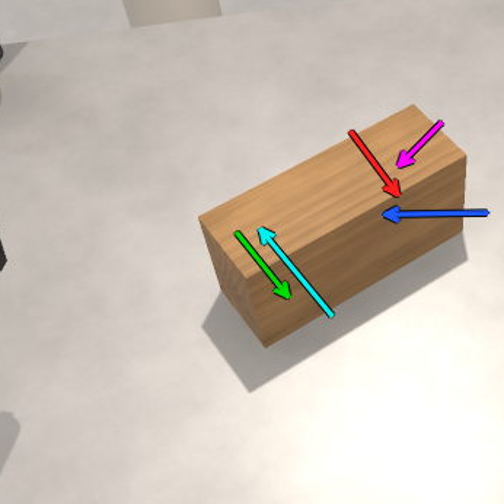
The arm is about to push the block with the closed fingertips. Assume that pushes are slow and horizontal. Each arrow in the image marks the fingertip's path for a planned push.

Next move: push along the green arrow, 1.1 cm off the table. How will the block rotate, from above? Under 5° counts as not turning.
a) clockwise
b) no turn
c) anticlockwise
c
